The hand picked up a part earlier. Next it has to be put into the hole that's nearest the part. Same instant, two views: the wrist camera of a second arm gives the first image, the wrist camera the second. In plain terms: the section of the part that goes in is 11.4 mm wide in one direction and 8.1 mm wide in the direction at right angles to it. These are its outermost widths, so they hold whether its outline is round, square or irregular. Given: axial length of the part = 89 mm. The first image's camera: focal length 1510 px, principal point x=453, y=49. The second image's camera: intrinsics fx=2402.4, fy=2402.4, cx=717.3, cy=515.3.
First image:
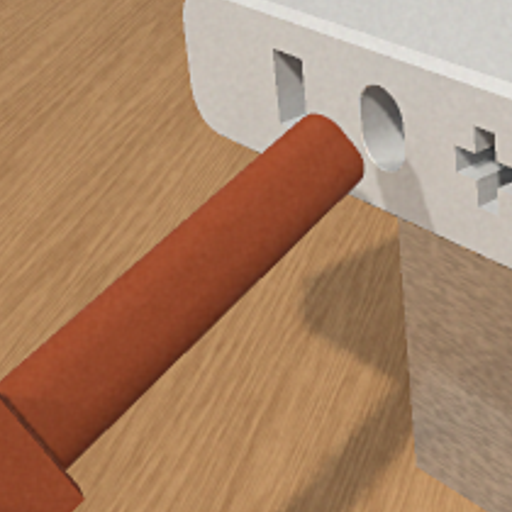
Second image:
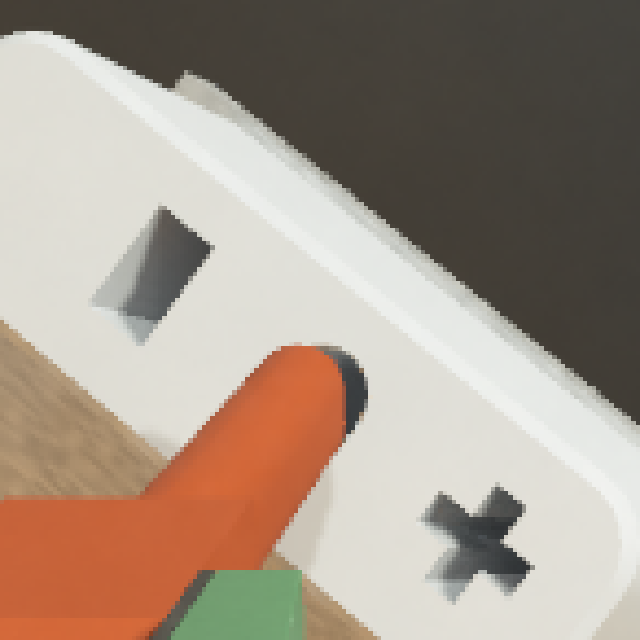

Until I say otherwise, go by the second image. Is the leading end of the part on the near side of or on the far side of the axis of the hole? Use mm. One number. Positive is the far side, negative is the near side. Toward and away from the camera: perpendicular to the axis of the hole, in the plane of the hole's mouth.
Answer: -3.2
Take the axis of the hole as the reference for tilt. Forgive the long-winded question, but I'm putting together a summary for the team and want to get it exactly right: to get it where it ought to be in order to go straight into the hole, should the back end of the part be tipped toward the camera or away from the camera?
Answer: Away
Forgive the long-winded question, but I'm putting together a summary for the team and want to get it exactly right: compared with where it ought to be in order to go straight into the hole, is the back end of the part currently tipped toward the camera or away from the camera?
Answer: Toward
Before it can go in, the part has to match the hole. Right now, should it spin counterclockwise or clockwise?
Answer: clockwise
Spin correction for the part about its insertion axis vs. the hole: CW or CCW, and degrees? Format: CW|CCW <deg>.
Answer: CW 37
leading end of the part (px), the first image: x=330, y=150
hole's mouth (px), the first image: x=381, y=128
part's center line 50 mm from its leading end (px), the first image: x=81, y=381
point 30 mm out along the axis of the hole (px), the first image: x=198, y=201
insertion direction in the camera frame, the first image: [0.74, -0.27, 0.62]
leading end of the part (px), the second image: x=299, y=406
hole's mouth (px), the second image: x=310, y=408
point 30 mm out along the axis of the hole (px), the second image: x=181, y=380
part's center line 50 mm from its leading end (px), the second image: x=180, y=560
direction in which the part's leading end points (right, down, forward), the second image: [0.00, -0.26, 0.97]
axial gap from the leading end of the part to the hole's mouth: 11.1 mm
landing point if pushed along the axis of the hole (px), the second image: x=341, y=415
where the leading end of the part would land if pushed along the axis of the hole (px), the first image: x=394, y=124
